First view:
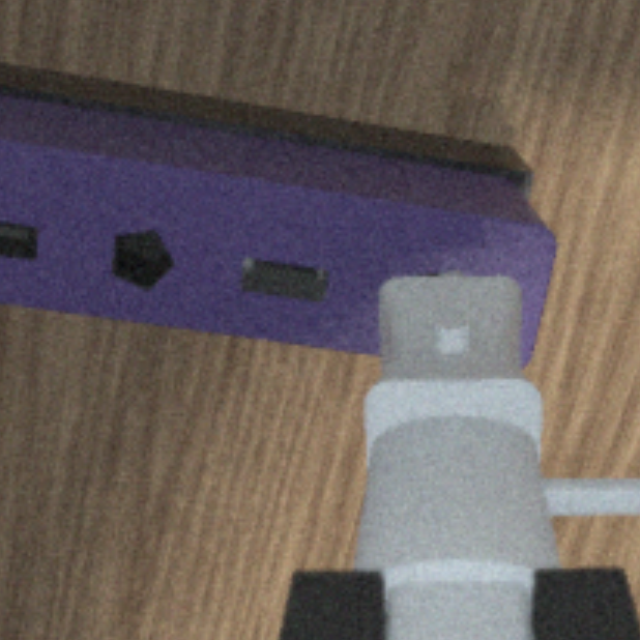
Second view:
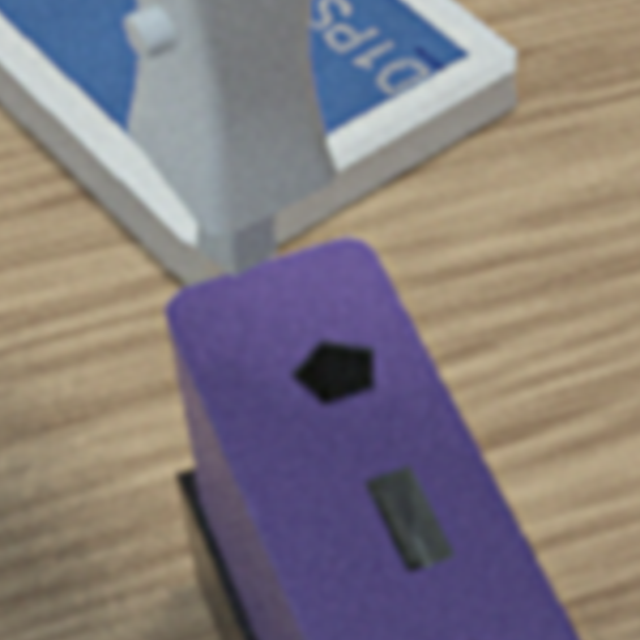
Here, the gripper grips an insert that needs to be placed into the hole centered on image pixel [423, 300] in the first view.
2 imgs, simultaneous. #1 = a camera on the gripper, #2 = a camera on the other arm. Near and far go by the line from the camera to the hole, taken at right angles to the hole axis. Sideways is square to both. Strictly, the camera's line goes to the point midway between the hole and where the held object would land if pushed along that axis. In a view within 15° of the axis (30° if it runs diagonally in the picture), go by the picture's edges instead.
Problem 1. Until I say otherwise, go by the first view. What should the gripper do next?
Tilt the insert's back end 7° right, pivoting on its tip. Roll it 12° clockwise, as seen from its back end. Move the insert 3.7 mm left and 7.5 mm to the far side. Then slide it straight in.
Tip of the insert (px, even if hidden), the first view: [449, 294]
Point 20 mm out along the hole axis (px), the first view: [439, 345]
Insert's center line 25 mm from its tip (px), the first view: [451, 364]
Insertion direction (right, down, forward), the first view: [-0.09, -0.39, 0.92]
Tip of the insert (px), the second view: [238, 246]
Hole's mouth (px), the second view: [336, 371]
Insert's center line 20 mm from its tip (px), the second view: [229, 110]
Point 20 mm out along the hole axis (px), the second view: [320, 239]
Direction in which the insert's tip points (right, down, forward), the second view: [-0.09, 0.64, 0.76]
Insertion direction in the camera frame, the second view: [-0.01, 0.71, 0.71]
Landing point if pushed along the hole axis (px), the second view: [263, 400]
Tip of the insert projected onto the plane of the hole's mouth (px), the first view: [429, 247]
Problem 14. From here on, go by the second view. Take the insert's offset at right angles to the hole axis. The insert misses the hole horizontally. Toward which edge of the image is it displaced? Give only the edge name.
left
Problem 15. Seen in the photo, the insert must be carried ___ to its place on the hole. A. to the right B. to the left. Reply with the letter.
A
